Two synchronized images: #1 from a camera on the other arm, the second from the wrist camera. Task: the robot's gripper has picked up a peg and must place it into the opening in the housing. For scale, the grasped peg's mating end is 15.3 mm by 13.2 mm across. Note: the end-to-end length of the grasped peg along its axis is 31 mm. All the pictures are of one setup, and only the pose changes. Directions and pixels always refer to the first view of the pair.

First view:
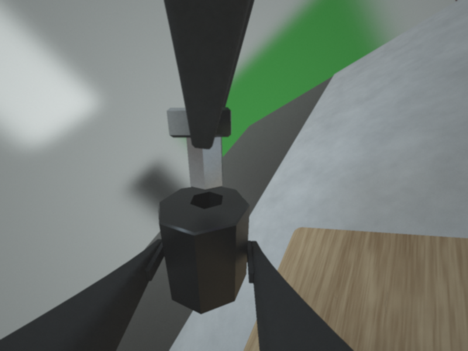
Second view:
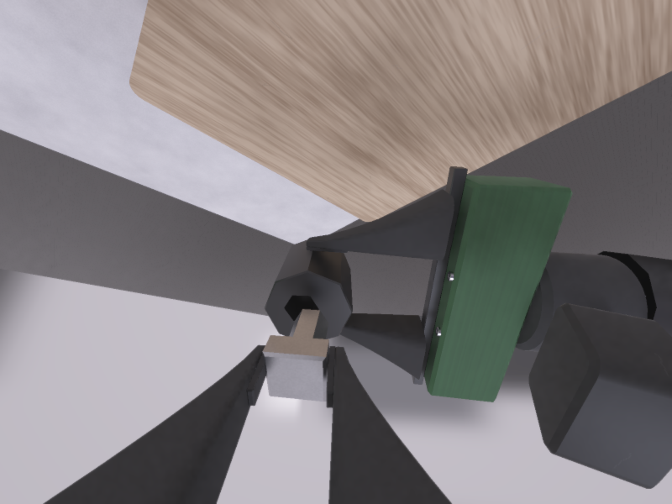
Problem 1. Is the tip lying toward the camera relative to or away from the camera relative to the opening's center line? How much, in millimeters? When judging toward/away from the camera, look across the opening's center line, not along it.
toward, 6.6 mm
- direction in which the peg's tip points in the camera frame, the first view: [0.01, 0.95, 0.30]

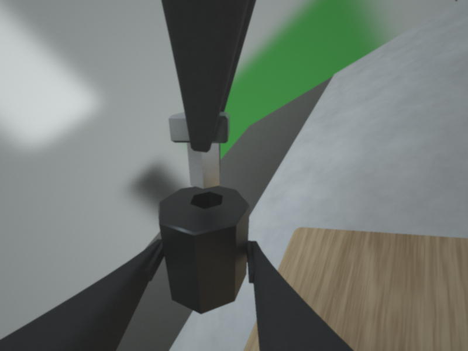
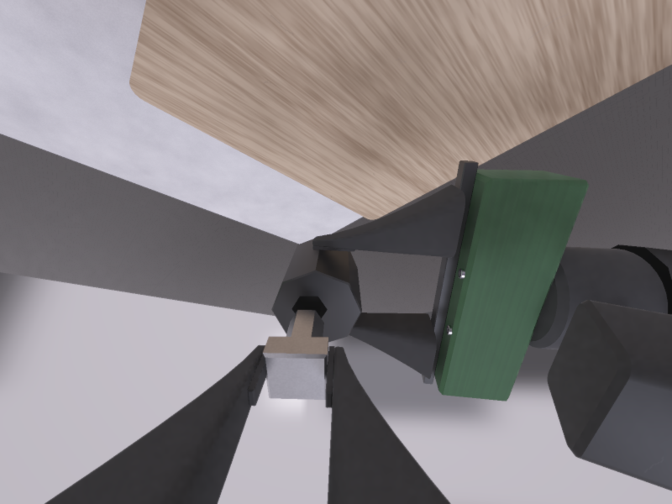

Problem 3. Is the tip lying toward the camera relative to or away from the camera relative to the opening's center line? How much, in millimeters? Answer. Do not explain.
0.0 mm
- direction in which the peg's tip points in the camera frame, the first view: [-0.01, 0.92, 0.38]

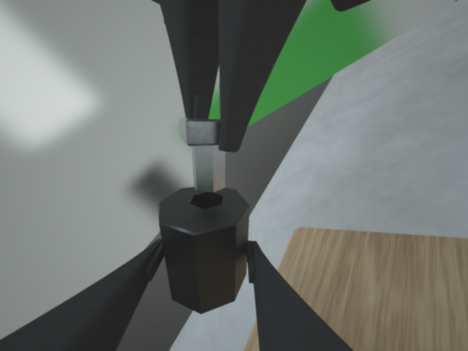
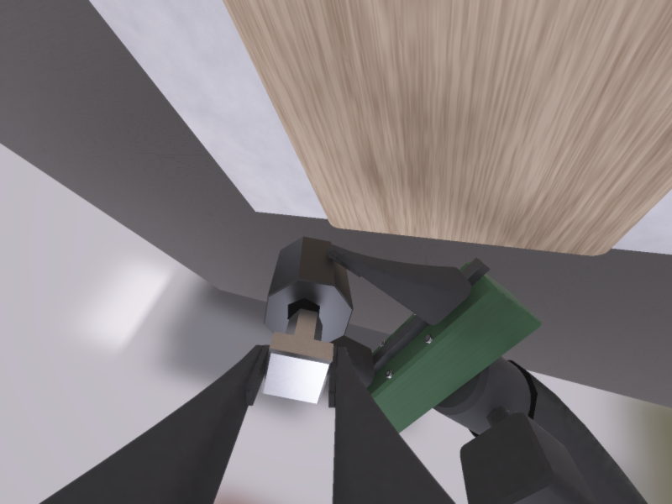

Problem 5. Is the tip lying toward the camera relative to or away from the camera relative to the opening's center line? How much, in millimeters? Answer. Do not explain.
toward, 1.1 mm
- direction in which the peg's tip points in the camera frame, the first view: [-0.02, 0.96, 0.28]

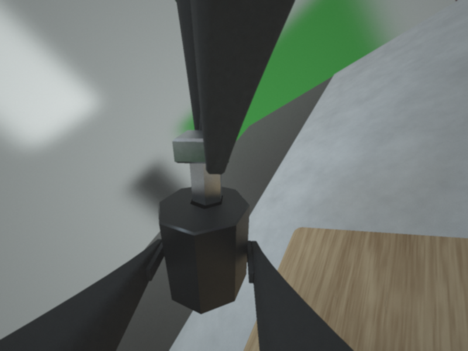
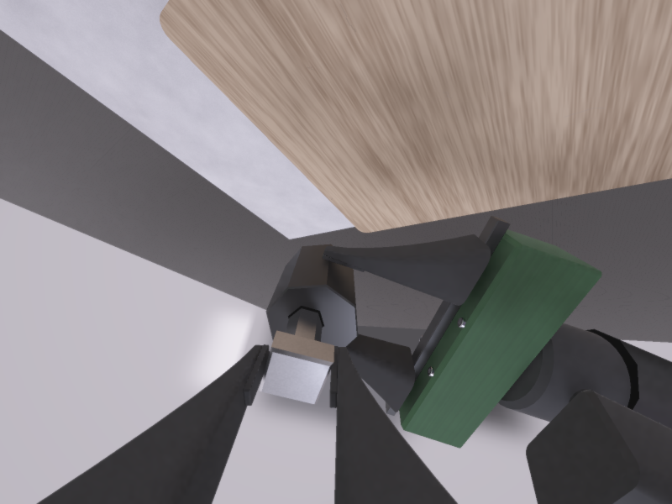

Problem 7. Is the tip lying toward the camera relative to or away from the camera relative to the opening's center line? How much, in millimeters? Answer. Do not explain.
away, 0.1 mm
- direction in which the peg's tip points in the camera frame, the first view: [-0.01, 0.92, 0.38]

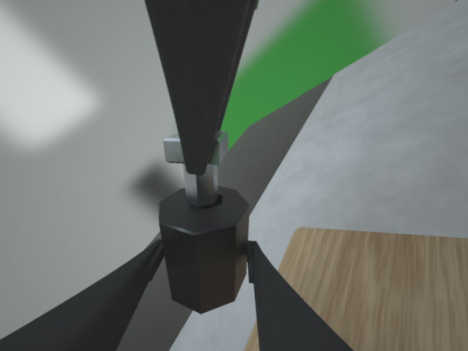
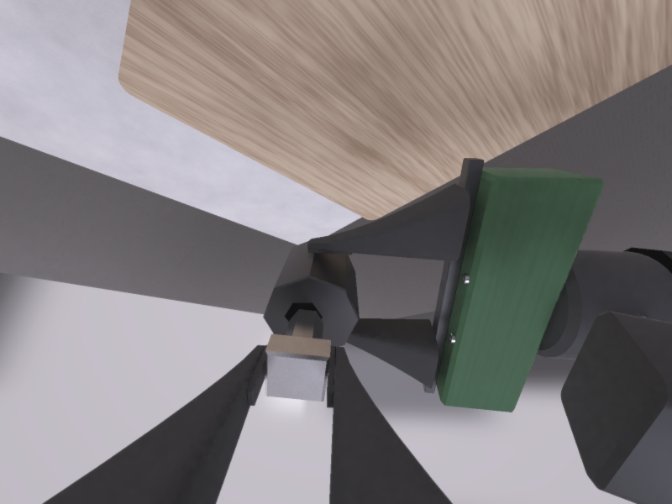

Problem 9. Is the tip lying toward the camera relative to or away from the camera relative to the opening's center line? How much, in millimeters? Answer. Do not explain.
toward, 1.2 mm
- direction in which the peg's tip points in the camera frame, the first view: [-0.01, 0.92, 0.38]
